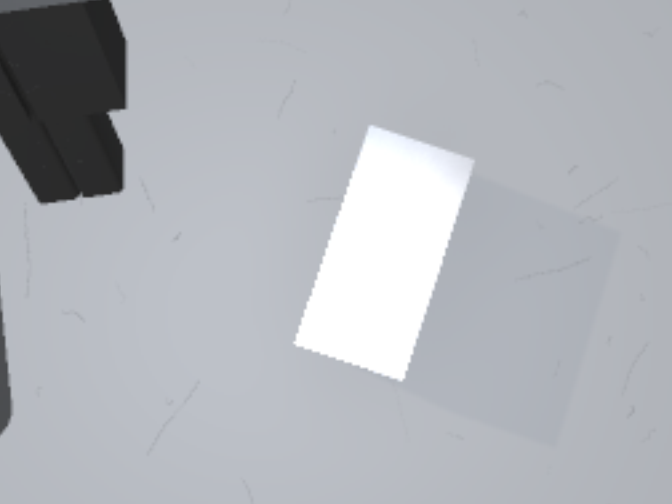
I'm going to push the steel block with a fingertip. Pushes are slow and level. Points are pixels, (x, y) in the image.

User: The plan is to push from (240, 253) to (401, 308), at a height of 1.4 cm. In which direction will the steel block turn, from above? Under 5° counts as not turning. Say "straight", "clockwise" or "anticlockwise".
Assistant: anticlockwise

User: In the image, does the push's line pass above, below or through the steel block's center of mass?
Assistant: Below it

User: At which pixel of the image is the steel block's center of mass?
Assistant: (386, 253)

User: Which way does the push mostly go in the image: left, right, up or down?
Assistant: right
